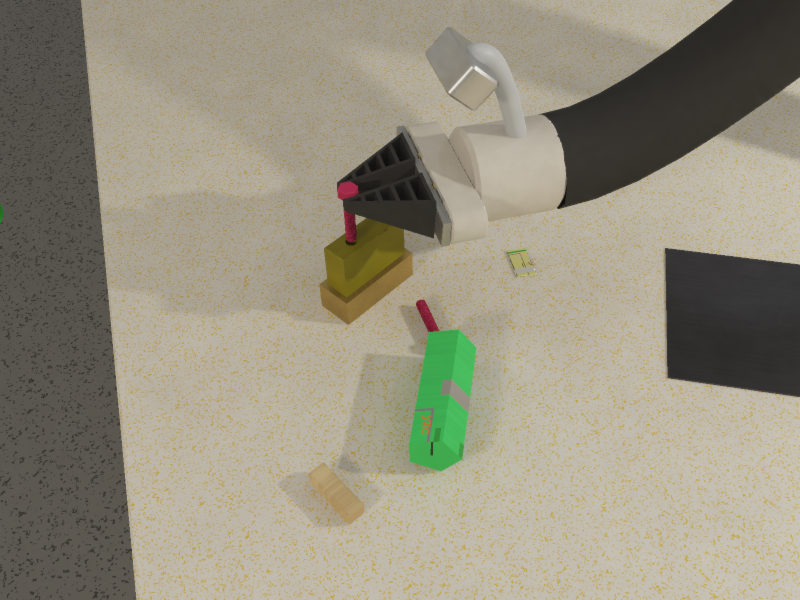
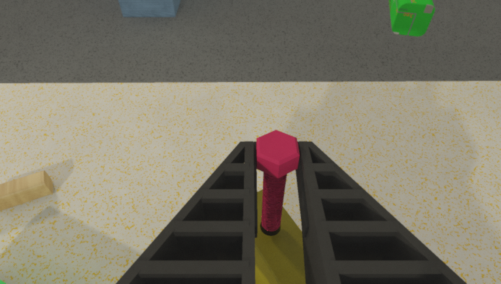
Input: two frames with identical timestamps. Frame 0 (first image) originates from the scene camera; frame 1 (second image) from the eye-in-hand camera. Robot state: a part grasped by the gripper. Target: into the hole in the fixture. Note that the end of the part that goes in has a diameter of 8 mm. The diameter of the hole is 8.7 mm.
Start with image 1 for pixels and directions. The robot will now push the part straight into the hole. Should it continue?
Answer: Yes. It's lined up and straight, so slide it straight in.

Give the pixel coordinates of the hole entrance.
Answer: (351, 241)

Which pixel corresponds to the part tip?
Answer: (351, 238)

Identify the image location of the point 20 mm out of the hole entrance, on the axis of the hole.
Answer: (349, 220)

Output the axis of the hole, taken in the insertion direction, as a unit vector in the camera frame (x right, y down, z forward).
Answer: [0.01, 0.67, 0.74]

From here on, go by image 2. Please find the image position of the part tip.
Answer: (270, 222)

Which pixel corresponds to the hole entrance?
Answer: (270, 226)

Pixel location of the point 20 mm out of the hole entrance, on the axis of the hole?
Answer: (272, 199)

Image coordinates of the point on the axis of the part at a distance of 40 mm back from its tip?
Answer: (276, 160)

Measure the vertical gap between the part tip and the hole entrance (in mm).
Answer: 3.2 mm

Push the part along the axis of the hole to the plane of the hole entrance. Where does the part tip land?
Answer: (270, 226)

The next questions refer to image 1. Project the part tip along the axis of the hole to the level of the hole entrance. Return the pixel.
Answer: (351, 241)

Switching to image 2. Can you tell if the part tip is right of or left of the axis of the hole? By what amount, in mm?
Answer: 0.0 mm

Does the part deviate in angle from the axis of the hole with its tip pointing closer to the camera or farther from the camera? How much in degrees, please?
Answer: Farther, 0.1°
